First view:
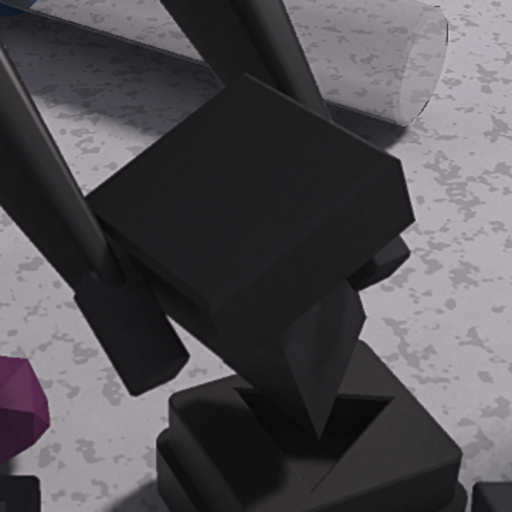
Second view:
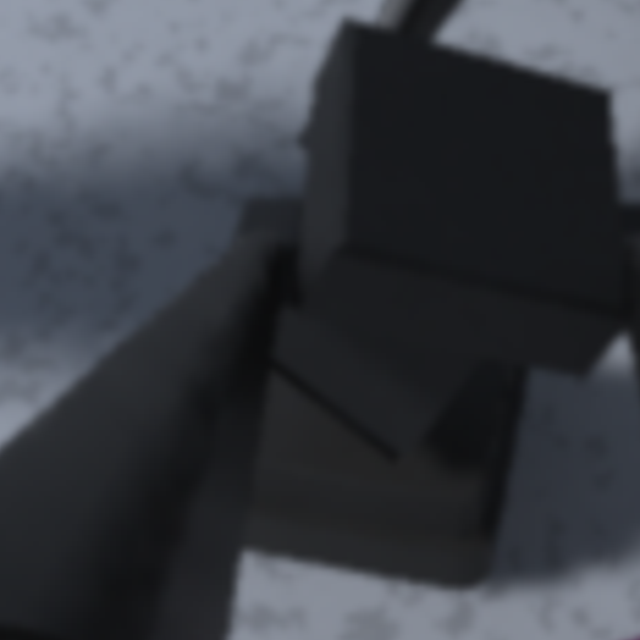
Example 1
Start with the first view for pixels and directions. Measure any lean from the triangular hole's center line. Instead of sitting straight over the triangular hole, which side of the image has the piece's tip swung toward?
Right

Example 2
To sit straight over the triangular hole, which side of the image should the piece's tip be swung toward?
Left

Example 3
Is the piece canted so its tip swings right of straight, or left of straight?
Right

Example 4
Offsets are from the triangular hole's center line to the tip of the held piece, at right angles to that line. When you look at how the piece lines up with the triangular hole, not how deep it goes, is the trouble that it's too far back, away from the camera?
Yes

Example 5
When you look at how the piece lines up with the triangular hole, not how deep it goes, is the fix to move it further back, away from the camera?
No

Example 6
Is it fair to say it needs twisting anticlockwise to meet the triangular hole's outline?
No

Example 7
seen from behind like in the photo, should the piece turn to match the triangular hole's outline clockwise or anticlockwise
clockwise

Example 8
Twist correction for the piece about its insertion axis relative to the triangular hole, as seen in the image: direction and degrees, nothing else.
clockwise 11°

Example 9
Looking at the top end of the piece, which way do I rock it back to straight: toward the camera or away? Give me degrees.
Away from the camera, 12°

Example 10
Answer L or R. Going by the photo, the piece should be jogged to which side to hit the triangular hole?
R

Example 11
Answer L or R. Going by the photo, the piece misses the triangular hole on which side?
L
